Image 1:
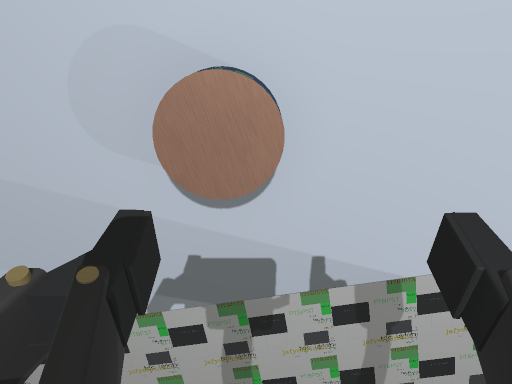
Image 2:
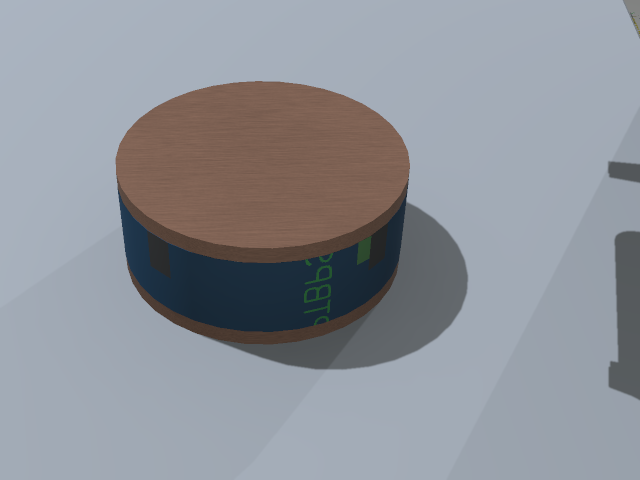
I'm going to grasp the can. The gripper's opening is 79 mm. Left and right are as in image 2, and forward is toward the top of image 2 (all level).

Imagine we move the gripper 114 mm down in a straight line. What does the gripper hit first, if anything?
Nothing
